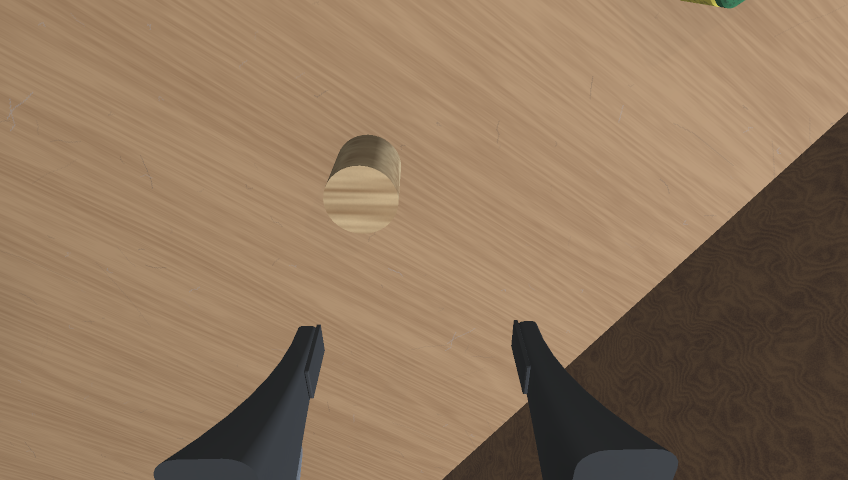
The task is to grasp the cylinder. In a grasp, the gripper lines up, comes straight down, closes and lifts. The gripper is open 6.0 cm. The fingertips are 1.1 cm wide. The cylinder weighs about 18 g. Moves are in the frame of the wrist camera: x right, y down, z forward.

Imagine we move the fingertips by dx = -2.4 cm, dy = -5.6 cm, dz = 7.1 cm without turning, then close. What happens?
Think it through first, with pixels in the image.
Open fingertips: (302, 185) and (431, 182)
Their height above the table: 1.2 cm
Way in: clear.
The fingers overlap it by 2.7 cm from their tips.
Width at the pads: 3.0 cm
Once gripped, the pads press on it head-on.
Weight: about 18 g
Center of mass: (365, 182), 0.4 cm horizontally from the middle of where it's gripped
The pads can hold that.
Answer: It's held firmly, and lifts cleanly.
